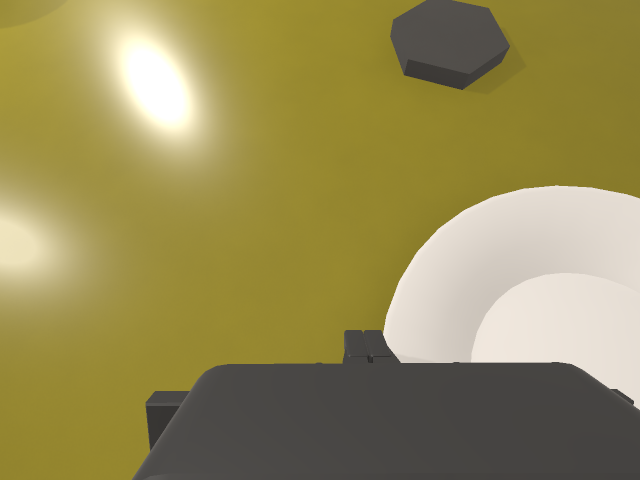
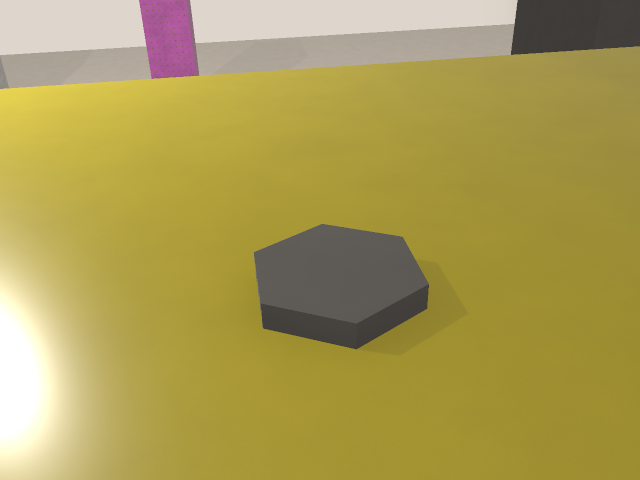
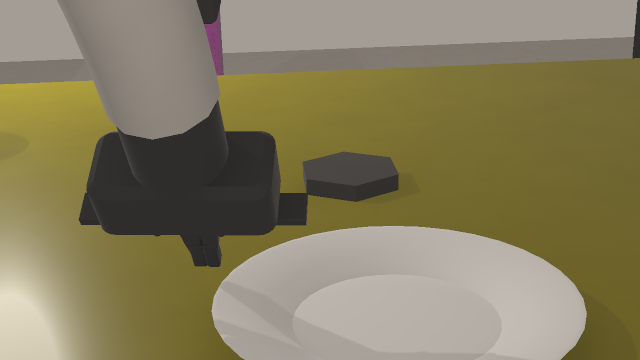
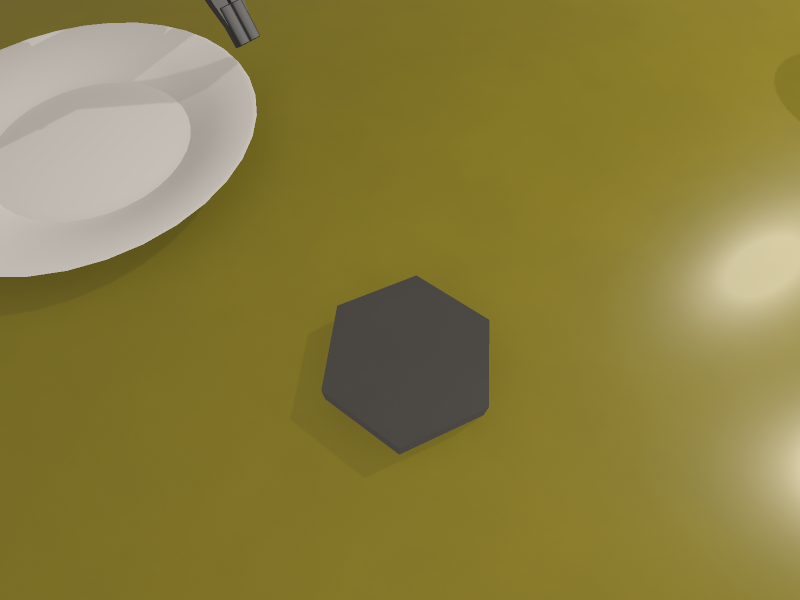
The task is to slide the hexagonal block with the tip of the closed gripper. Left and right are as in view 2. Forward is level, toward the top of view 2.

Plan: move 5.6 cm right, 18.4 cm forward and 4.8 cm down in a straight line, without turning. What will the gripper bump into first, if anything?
The table
